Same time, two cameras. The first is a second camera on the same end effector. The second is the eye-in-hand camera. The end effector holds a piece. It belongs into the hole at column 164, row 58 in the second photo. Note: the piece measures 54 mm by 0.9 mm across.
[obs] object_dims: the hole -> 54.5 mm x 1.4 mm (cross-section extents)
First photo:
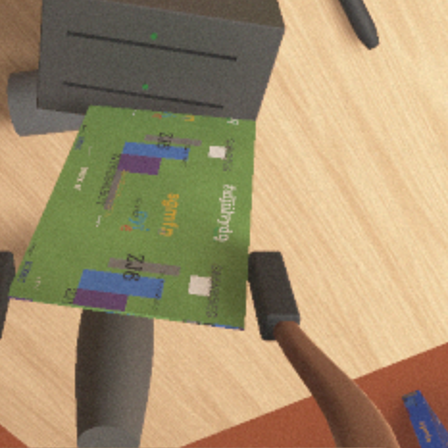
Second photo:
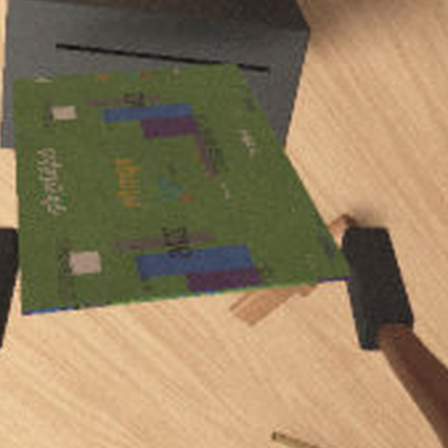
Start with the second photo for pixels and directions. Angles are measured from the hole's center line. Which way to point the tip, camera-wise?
Away from the camera.
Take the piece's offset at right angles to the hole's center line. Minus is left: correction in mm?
10 mm
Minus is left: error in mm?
-10 mm
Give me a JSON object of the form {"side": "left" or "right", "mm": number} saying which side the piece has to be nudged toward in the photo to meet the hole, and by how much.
{"side": "right", "mm": 10}
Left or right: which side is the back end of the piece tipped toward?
Right
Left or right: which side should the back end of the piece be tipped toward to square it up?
Left
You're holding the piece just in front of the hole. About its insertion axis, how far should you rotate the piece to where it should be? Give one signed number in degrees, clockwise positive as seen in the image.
+8°
